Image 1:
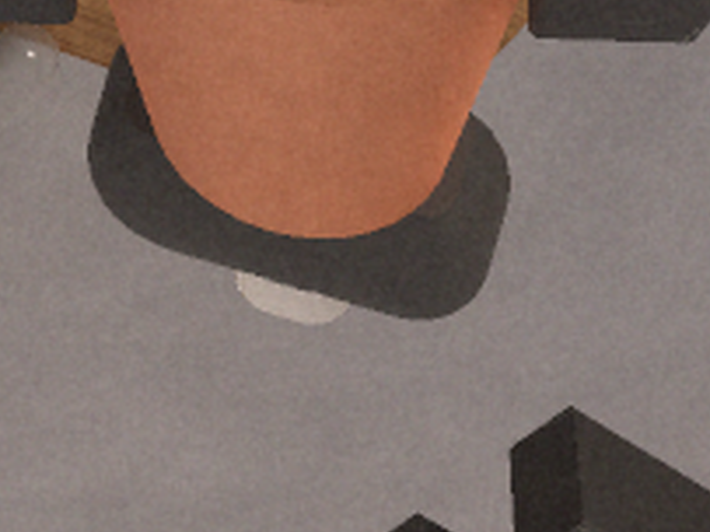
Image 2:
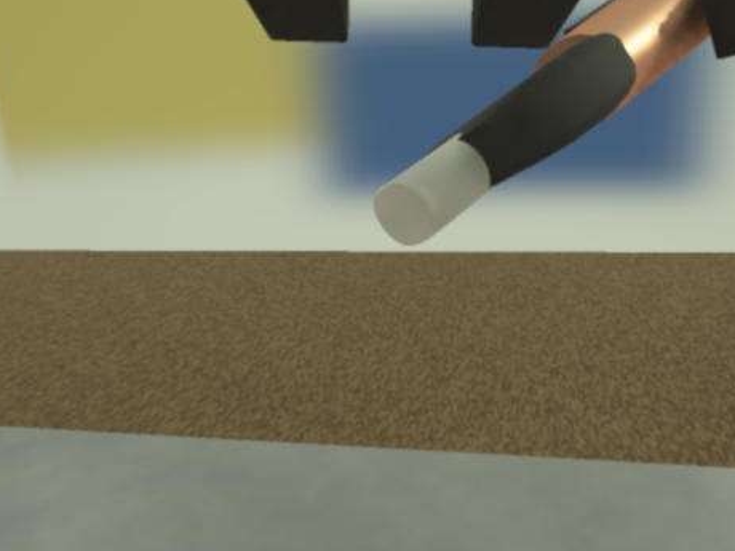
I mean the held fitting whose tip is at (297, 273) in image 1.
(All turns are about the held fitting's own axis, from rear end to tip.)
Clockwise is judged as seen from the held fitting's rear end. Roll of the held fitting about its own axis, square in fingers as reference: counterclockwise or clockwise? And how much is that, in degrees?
clockwise, 15 degrees
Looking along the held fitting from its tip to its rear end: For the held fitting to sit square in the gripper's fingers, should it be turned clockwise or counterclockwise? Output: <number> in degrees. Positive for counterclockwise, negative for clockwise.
-15
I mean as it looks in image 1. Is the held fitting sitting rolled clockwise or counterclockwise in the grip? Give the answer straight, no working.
clockwise
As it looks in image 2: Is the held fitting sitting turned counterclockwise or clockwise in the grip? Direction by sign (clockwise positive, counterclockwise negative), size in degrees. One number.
-15
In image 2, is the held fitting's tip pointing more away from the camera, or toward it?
toward
